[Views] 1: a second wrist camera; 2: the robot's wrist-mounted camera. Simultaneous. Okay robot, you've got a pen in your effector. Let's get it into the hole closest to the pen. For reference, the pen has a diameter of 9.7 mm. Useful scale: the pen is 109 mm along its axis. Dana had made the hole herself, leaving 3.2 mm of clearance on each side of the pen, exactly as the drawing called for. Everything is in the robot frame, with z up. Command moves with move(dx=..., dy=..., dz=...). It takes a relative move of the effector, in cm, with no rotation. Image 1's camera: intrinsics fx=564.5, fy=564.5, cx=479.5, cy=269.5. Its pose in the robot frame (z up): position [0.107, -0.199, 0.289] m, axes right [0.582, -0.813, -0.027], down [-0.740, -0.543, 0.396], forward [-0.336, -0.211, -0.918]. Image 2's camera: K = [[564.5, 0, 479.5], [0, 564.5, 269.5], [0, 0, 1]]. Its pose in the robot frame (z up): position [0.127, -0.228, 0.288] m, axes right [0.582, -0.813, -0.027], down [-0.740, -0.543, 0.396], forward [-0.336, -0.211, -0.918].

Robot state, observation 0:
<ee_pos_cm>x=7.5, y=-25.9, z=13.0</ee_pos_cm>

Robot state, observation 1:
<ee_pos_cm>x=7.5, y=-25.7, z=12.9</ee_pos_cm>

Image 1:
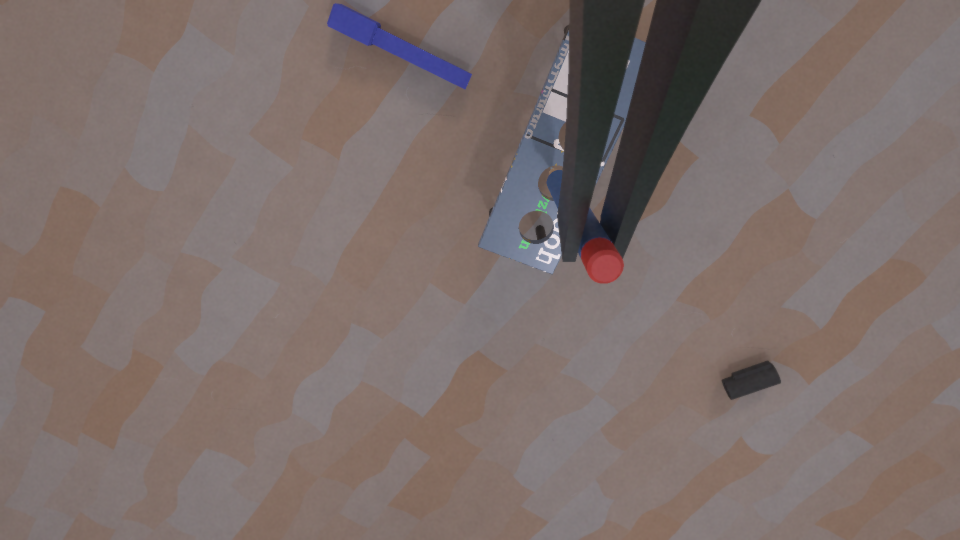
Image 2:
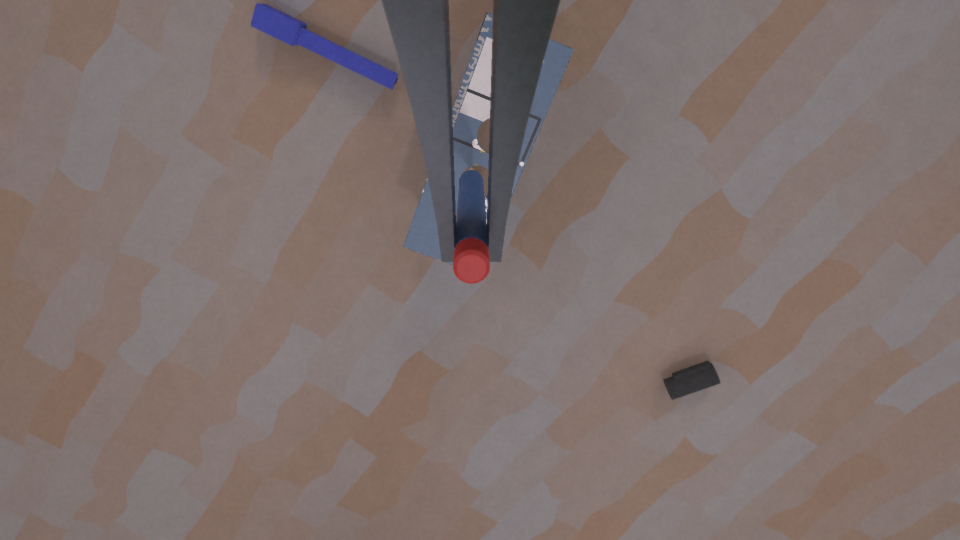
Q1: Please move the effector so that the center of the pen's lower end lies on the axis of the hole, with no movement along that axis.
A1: move(dx=-0.4, dy=-0.6, dz=0.0)
